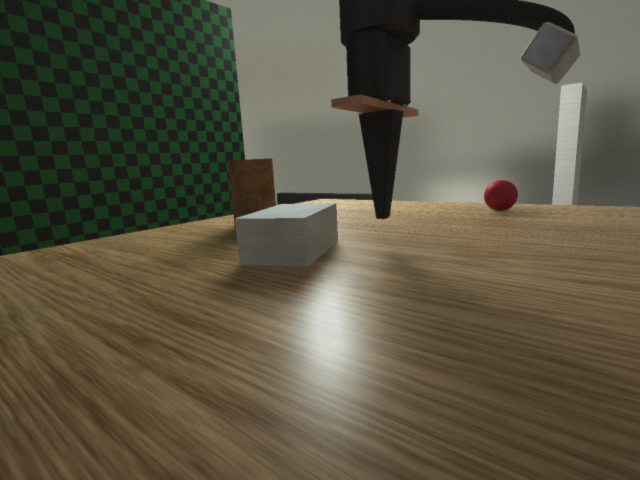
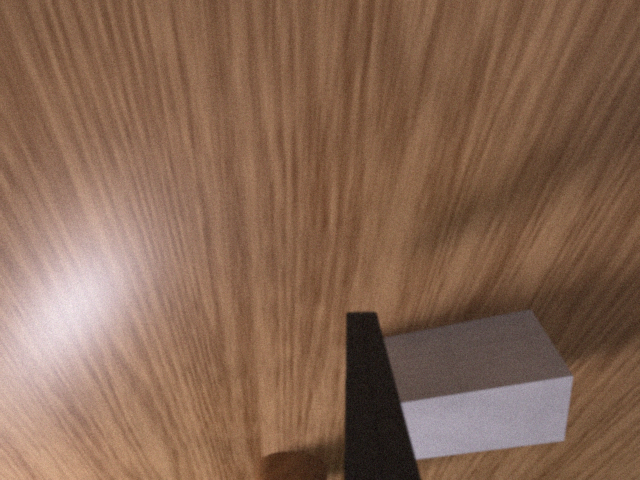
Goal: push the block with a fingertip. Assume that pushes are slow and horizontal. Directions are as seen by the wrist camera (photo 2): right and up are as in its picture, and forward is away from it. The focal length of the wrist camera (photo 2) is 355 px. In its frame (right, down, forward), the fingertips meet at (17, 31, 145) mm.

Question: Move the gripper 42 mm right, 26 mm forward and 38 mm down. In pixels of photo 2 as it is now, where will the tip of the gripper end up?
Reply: (442, 384)

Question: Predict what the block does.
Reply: It slides along with almost no turn.
